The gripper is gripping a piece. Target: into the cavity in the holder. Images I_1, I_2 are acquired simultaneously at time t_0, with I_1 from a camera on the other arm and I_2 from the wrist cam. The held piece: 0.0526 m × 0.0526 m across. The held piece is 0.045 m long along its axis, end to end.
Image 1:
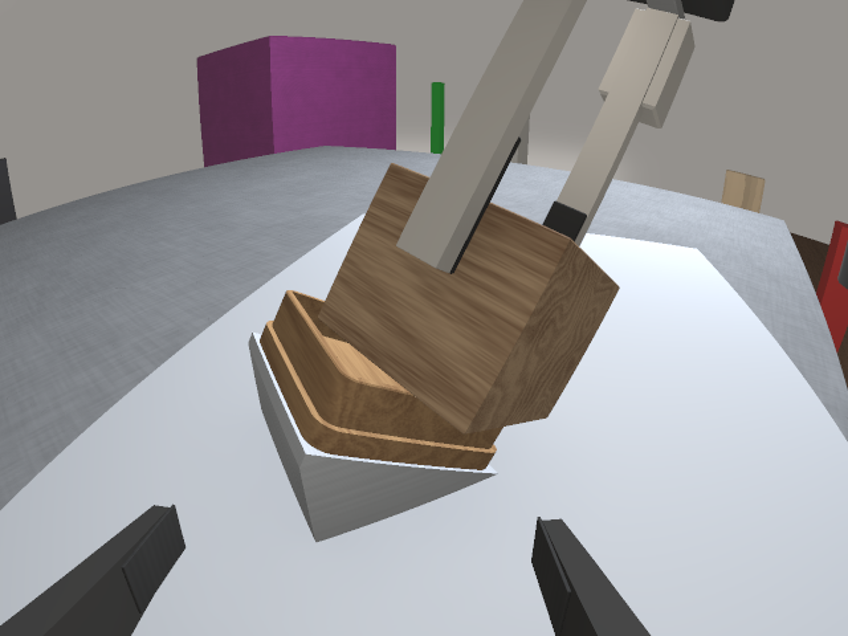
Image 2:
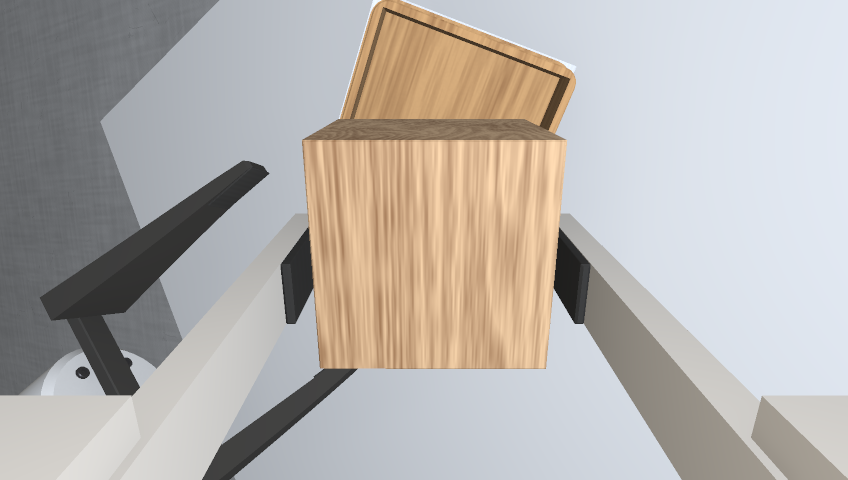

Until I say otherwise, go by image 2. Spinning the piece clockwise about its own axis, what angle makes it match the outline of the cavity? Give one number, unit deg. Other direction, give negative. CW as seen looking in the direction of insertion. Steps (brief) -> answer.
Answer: Across its leading end, its midline runs from (343, 208) to (518, 208)
Matched to the cavity, that would run from (347, 179) to (511, 235)
So it's rolled about 19° counterclockwise
So: 19

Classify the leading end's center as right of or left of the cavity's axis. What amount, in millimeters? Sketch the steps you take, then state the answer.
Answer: Leading end at (431, 208), cavity at (444, 139)
Gap along the axis ≈ 3.6 mm
Pushed straight in, it lands at (430, 205)
Its miss has a component of 12.7 px left
Scale that way ≈ 3.31 px/mm
Offset = 12.7 / 3.31 = 3.8 mm
So: Left, 3.8 mm

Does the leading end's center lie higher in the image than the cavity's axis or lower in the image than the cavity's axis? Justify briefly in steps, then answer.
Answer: Leading end at (431, 208), cavity at (444, 139)
Gap along the axis ≈ 3.6 mm
Pushed straight in, it lands at (430, 205)
Its miss has a component of 65.5 px down in the image
Scale that way ≈ 3.28 px/mm
Offset = 65.5 / 3.28 = 20.0 mm
So: Lower

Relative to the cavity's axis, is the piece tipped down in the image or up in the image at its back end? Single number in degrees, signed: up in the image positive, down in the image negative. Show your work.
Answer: Leading end at (431, 208)
30 mm back along its center line: (432, 240)
If it were straight, that would be at (432, 240)
The difference has a component of 0.0 px up in the image
At about 3.87 px/mm, that's 0.0 / 3.87 = 0.0 mm
Its back end leans asin(0.0 / 30) = 0° that way
So: 0
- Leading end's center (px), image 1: (440, 372)
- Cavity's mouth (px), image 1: (395, 349)
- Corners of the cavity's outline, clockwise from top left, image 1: (291, 291), (421, 333), (507, 410), (351, 375)
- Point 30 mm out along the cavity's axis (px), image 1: (438, 262)
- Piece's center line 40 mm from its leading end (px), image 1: (507, 244)
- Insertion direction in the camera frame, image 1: [-0.44, 0.87, 0.20]
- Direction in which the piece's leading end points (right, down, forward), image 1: [-0.44, 0.87, 0.20]
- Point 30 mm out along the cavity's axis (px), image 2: (448, 156)
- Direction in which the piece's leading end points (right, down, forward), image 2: [0.00, -0.32, 0.95]
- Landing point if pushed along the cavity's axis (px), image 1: (434, 383)

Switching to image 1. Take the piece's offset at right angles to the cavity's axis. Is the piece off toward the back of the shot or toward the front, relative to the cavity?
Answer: Toward the front
